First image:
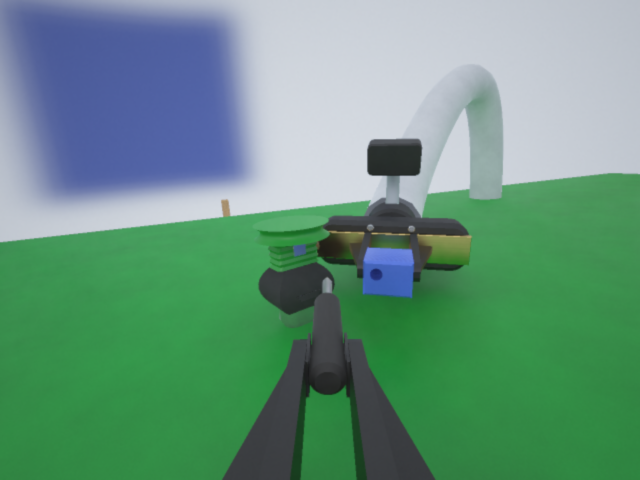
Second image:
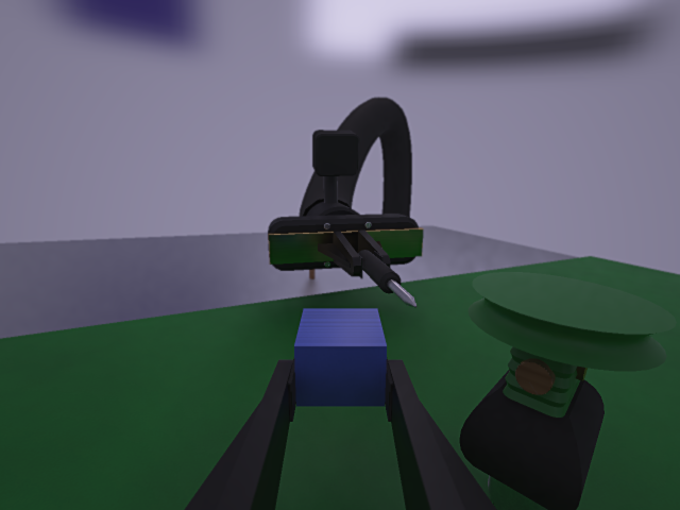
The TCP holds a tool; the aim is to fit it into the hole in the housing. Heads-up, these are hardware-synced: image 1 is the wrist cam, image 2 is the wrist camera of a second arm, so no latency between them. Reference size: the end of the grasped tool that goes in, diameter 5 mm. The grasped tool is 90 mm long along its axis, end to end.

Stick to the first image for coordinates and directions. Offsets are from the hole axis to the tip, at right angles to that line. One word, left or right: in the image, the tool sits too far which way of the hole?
left
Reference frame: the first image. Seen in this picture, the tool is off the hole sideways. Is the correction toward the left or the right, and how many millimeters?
Toward the right, 25.9 mm
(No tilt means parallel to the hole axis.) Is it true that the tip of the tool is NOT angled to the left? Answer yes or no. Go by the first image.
no
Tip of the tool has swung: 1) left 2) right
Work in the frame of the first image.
1
